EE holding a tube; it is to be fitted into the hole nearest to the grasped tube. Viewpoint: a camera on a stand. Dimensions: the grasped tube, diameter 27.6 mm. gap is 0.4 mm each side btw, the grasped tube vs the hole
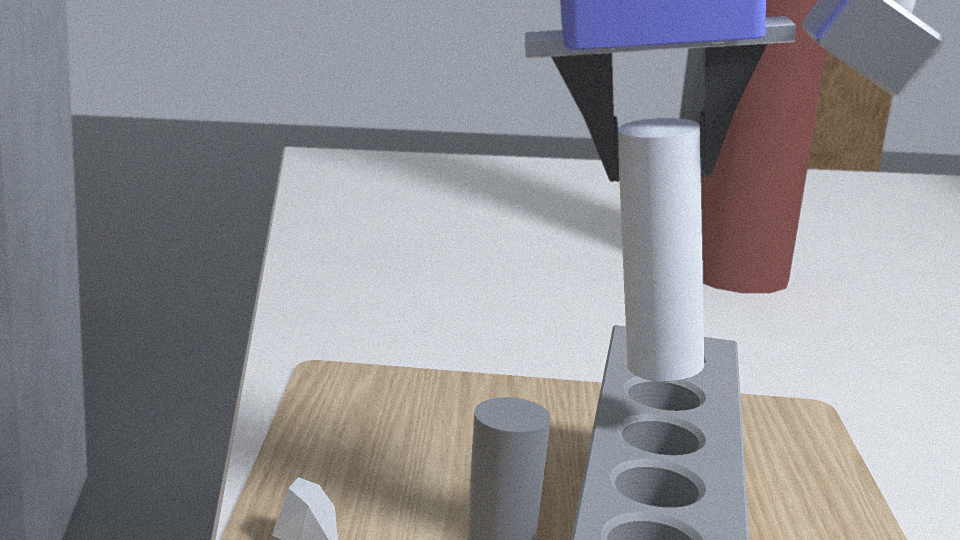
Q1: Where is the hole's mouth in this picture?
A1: (661, 433)
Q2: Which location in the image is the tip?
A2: (665, 367)
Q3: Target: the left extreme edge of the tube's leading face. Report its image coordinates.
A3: (631, 366)
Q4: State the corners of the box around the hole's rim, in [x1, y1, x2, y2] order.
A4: [622, 416, 700, 452]
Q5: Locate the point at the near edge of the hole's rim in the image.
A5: (659, 451)
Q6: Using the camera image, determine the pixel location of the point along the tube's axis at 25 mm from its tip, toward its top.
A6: (663, 303)
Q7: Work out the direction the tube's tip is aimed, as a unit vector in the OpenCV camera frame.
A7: [0.08, 0.94, 0.34]
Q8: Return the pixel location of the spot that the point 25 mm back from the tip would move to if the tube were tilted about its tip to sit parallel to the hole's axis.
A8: (674, 303)
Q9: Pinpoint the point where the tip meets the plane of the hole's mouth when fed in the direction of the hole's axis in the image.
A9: (657, 427)
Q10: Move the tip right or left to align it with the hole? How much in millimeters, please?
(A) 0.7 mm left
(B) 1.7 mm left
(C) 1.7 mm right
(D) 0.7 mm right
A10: C
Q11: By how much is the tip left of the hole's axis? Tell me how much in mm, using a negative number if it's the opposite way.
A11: +1.7
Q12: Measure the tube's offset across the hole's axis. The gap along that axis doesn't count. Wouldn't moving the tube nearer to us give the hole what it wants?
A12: Yes
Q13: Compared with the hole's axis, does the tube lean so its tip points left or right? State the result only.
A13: right
